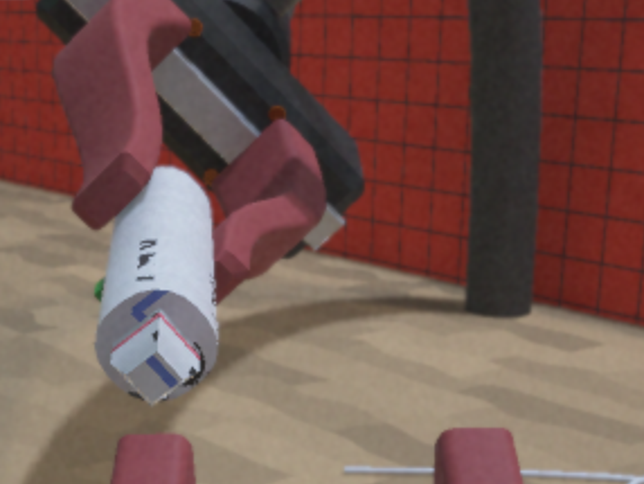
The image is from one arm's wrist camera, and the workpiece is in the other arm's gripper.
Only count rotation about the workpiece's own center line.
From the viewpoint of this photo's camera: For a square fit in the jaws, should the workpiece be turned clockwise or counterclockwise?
Counterclockwise
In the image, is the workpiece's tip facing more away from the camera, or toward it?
Toward
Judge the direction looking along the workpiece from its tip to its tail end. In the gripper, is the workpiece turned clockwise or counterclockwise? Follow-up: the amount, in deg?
Clockwise, 6 deg
